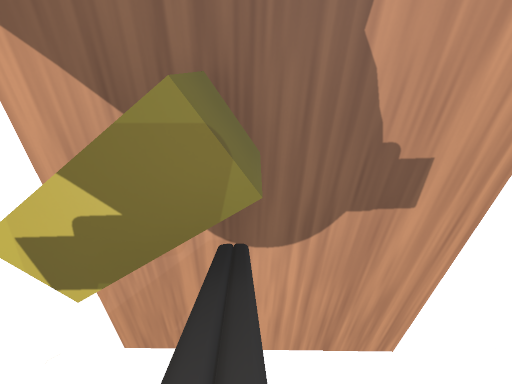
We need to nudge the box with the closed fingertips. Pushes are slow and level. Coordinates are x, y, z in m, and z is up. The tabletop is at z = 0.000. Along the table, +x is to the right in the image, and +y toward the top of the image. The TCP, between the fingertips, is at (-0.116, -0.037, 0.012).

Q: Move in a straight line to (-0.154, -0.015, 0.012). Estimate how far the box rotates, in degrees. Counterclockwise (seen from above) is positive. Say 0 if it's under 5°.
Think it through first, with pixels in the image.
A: The push goes from (233, 247) to (135, 208).
In the image, it goes mostly left.
The center of mass is at (138, 191). Projected to the push's height, it's at (145, 184).
The push's line passes below the center of mass.
Pushing left, below the center of mass, turns it clockwise.
Answer: -27

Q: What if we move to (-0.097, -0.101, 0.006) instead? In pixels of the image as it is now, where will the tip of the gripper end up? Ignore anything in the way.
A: (270, 316)
